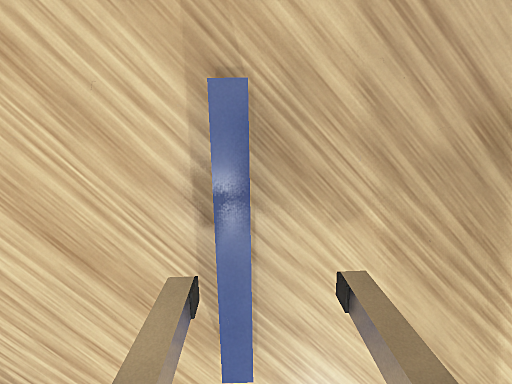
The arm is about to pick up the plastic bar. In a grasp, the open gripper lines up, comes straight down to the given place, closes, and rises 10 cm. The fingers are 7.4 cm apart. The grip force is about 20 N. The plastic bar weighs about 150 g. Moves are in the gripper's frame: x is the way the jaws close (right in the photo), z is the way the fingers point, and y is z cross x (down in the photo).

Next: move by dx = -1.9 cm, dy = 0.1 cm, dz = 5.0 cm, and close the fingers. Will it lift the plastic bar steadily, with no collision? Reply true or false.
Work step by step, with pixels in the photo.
Open fingertips: [184, 249] and [288, 246]
Their height above the table: 2.4 cm
Way in: clear.
The fingers overlap it by 0.7 cm from their tips.
Width at the pads: 2.4 cm
Once gripped, the pads press on it head-on.
Weight: about 150 g
Center of mass: [234, 242], 0.1 cm horizontally from the middle of where it's gripped
The pads can hold that.
Answer: true

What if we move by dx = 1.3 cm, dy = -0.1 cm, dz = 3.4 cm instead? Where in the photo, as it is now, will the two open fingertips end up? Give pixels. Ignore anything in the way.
[227, 256] and [339, 252]
